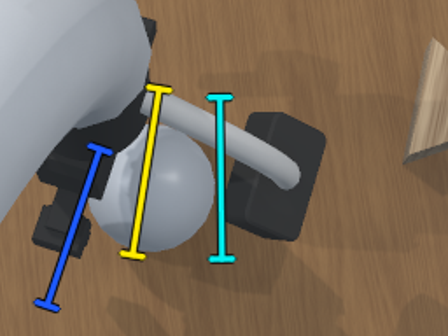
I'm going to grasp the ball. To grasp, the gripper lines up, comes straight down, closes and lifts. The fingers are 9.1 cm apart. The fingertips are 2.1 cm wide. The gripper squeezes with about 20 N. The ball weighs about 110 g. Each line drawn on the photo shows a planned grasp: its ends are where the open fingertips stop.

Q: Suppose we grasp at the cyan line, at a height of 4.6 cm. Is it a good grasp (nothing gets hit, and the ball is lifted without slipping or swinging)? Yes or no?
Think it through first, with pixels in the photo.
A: Open fingertips: [219, 97] and [222, 259]
Way in: clear.
The fingers overlap it by 1.0 cm from their tips.
They meet a corner or a slope.
That's too steep for friction to hold.
Answer: No
